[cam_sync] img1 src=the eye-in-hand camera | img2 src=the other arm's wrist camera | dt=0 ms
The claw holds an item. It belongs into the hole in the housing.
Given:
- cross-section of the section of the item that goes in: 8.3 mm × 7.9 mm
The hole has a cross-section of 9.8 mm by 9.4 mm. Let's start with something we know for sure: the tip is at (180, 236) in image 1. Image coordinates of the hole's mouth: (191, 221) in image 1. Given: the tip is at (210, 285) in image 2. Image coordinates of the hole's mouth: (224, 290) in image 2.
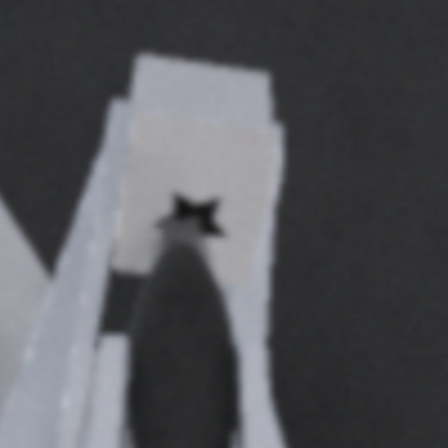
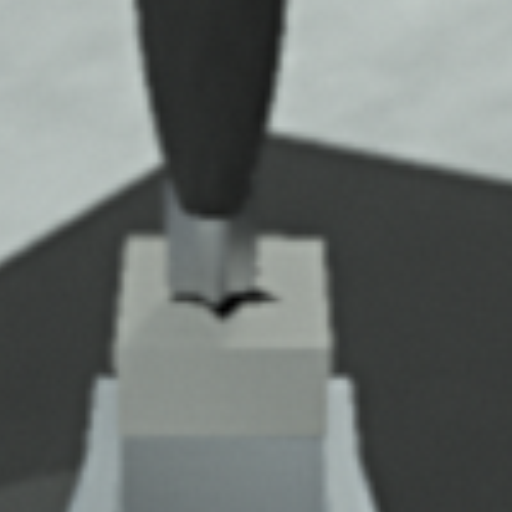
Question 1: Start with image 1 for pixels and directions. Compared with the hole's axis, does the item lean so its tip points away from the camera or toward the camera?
away

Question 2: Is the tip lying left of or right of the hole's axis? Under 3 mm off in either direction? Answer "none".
none
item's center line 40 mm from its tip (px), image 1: (182, 418)
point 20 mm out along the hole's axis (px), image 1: (191, 313)
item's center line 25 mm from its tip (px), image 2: (210, 25)
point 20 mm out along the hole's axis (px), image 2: (225, 96)
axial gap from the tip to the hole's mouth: 1.5 mm
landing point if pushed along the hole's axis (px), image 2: (210, 299)
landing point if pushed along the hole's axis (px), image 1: (180, 229)

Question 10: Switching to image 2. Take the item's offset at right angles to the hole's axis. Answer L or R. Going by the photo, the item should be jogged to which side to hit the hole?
R

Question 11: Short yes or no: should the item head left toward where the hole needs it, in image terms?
No
